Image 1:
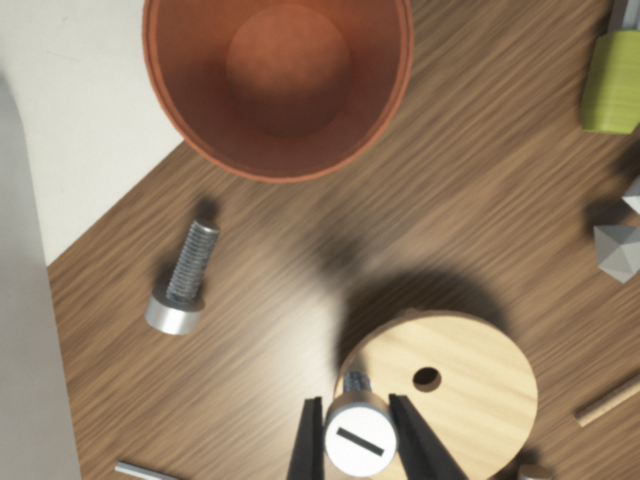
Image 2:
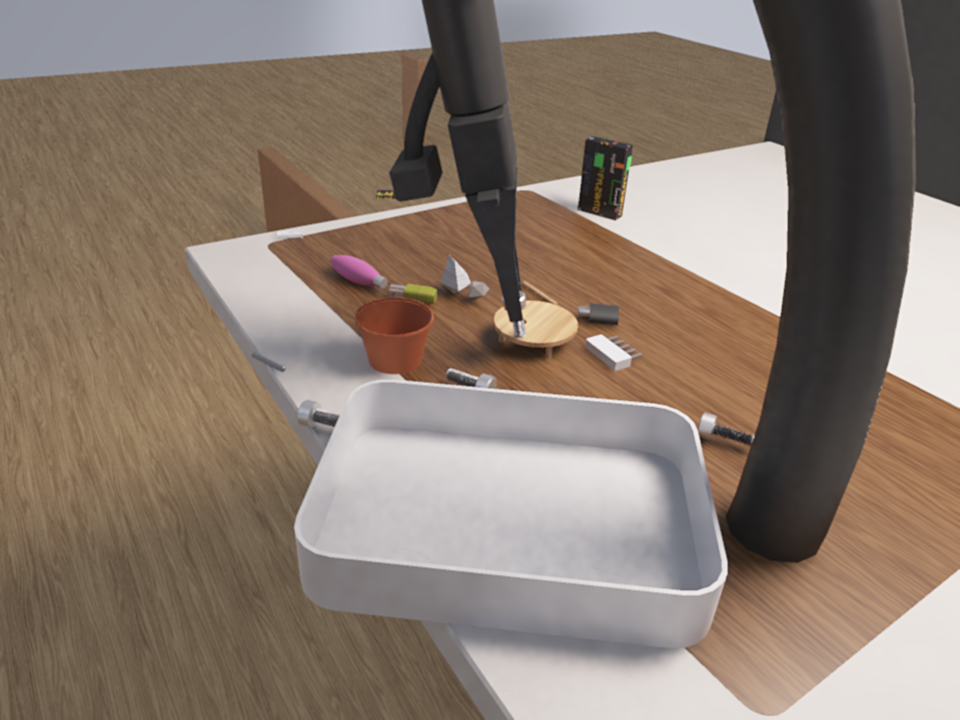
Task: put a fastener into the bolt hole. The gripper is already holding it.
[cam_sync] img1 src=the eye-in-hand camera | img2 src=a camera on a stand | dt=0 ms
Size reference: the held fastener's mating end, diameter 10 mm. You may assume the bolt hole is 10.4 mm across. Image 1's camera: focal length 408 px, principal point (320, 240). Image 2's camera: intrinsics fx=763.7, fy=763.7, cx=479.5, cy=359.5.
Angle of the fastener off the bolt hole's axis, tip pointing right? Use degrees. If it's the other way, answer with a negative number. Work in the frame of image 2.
12.6

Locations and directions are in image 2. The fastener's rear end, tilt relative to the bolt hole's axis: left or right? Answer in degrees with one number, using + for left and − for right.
12.6

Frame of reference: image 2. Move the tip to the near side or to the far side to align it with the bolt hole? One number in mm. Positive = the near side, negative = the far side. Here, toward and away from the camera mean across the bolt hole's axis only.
-24
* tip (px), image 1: (356, 383)
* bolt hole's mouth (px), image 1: (427, 379)
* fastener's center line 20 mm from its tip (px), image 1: (358, 409)
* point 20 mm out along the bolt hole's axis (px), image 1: (445, 418)
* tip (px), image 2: (520, 334)
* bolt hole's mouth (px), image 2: (521, 321)
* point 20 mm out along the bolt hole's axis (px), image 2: (522, 301)
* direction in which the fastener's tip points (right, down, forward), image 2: [0.18, 0.80, 0.58]
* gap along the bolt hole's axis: 1 mm
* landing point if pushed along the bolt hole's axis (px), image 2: (520, 336)
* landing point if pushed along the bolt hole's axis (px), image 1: (356, 381)

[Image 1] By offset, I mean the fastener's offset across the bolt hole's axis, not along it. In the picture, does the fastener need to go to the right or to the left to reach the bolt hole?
It needs to go to the right.

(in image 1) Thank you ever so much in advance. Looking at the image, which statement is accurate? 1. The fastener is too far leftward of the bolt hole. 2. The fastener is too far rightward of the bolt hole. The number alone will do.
1
